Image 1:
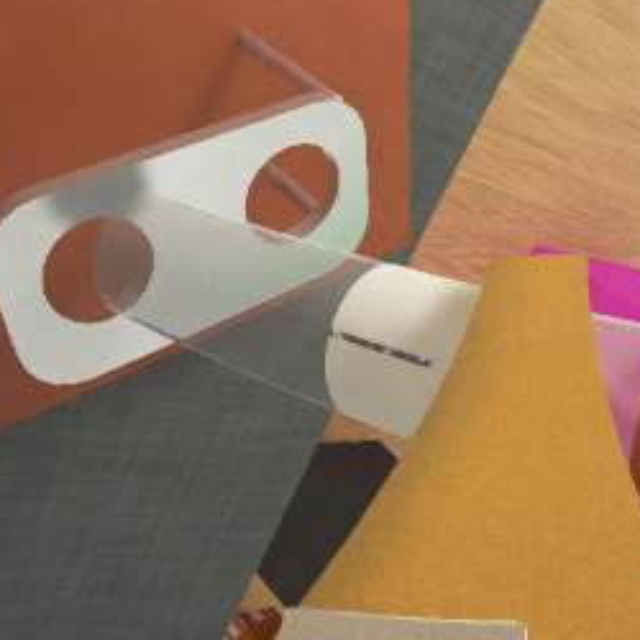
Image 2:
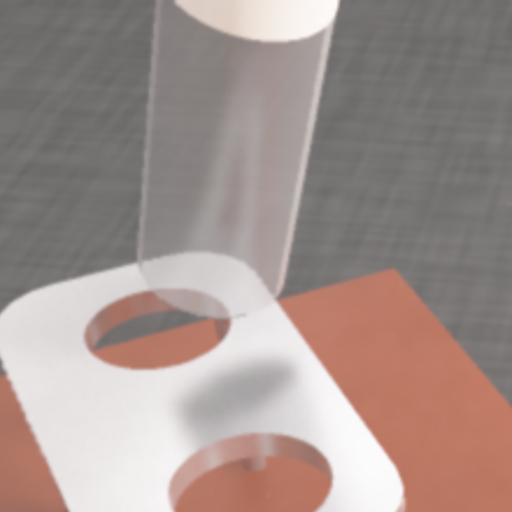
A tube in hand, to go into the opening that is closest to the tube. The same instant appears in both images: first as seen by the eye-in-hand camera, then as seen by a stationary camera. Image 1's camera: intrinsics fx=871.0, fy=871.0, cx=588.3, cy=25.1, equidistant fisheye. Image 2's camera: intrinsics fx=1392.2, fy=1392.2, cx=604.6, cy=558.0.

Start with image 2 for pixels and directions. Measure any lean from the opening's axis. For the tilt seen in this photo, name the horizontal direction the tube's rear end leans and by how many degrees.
Right, 13°
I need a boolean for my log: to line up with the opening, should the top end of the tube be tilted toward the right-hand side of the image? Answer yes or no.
no
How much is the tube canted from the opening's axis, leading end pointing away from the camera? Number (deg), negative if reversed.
16
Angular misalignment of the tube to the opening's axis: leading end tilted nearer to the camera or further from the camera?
further
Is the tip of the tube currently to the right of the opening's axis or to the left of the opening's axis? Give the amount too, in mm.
right, 12 mm
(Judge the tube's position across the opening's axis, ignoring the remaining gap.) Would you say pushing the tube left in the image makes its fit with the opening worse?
No
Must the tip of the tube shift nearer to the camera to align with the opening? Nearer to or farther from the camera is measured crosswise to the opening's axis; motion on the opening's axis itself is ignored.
no
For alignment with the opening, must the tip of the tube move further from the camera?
yes
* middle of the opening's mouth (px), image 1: (98, 271)
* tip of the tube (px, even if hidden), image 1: (140, 254)
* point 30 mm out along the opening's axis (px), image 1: (155, 353)
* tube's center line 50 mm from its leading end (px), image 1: (326, 325)
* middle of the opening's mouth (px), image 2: (158, 327)
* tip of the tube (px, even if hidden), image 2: (211, 268)
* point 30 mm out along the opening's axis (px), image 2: (124, 184)
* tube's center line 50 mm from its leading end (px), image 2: (241, 41)
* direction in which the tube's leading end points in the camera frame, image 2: [-0.31, 0.54, 0.78]
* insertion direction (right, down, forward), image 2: [-0.02, 0.72, 0.69]
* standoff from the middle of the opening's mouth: 13 mm
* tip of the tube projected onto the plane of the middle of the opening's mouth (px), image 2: (223, 330)
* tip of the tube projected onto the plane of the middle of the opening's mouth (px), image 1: (116, 222)
